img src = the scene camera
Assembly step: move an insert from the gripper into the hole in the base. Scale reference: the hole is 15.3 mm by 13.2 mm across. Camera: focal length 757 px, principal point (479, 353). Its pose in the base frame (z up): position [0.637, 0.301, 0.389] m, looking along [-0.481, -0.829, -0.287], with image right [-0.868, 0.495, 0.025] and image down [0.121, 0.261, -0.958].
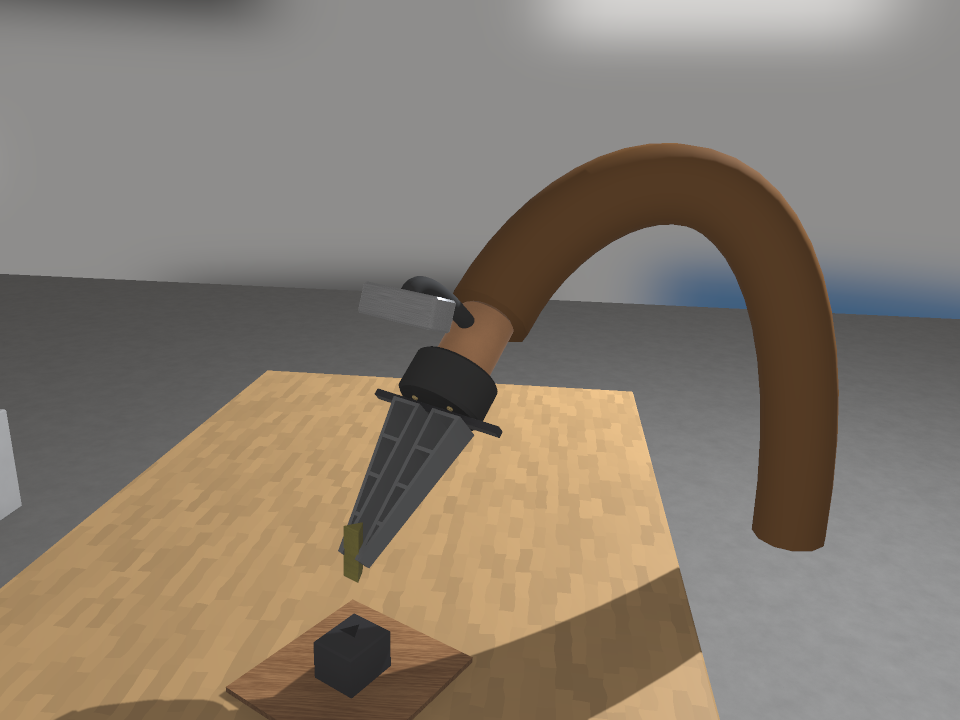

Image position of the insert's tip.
(354, 577)

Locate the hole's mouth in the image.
(351, 630)

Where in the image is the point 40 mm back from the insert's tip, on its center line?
(354, 528)

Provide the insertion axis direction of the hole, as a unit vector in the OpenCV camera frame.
[-0.03, 0.96, 0.29]

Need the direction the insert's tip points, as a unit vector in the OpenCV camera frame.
[-0.05, 0.95, 0.30]

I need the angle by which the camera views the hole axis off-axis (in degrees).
54 deg

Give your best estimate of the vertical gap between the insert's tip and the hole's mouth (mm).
41.9 mm

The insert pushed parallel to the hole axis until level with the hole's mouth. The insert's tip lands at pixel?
(356, 626)

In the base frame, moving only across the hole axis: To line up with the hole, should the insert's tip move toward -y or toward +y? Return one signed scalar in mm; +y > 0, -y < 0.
2.2

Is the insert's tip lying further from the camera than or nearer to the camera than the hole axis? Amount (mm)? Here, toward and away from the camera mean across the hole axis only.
further, 3.7 mm

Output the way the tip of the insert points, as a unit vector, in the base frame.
[0.02, -0.03, -1.00]

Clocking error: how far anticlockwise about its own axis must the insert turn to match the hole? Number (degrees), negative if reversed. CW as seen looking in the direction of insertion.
0

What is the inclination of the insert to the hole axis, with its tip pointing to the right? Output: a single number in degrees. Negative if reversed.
-1

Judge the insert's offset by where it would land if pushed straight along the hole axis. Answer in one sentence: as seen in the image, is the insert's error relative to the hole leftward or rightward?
Its error is rightward.

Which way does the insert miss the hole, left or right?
right

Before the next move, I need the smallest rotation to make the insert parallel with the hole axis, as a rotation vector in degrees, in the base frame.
[2, 1, 0]

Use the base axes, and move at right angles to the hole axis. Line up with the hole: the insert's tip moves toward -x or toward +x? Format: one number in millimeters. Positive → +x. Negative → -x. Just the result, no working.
4.6

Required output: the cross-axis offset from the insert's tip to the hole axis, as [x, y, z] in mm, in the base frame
[4.6, 2.2, 0.0]
